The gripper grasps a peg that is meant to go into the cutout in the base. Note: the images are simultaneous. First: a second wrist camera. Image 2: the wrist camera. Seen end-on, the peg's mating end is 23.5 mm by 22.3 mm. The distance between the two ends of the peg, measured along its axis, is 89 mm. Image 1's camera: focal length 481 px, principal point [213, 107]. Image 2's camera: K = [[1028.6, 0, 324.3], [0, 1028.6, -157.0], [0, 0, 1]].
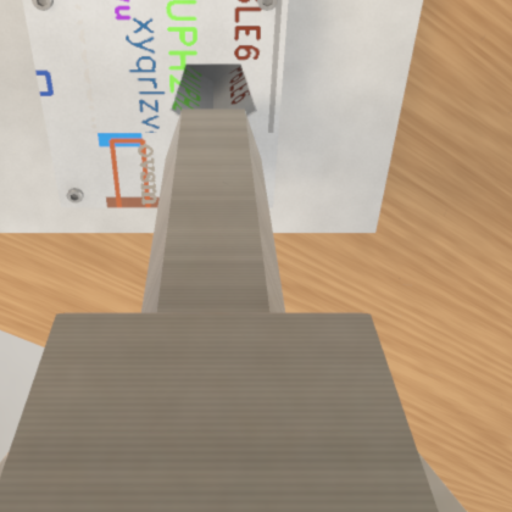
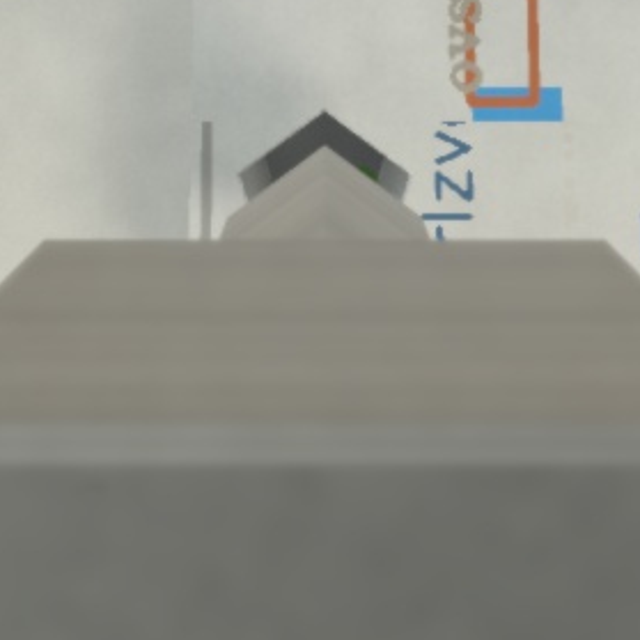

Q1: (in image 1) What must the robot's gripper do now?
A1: It's lined up and straight, so slide it straight in.
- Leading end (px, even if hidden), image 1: [213, 143]
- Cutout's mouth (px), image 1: [213, 98]
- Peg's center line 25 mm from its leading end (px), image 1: [213, 211]
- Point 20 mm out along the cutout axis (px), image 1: [213, 134]
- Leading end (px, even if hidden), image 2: [324, 249]
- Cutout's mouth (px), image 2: [324, 203]
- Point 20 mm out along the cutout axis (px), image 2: [324, 240]
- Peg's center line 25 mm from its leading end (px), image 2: [324, 320]
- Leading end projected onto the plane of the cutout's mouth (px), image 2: [324, 202]
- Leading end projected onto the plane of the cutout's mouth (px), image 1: [213, 98]
